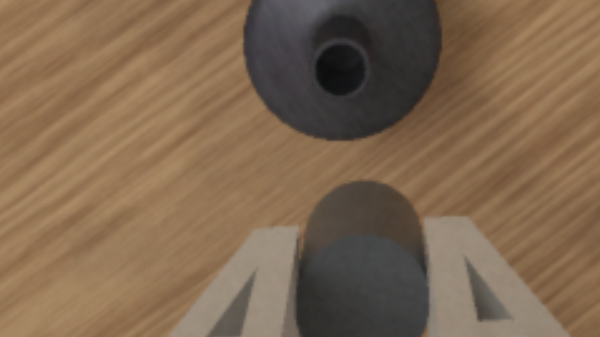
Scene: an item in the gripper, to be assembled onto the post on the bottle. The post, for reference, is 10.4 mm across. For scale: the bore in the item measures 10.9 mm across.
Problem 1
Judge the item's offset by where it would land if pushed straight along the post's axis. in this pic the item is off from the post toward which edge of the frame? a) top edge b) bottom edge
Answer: b
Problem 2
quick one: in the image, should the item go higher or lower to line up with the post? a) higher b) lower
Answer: a
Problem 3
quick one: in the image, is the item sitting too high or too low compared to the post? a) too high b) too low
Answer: b
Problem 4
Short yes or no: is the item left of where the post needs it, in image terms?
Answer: No
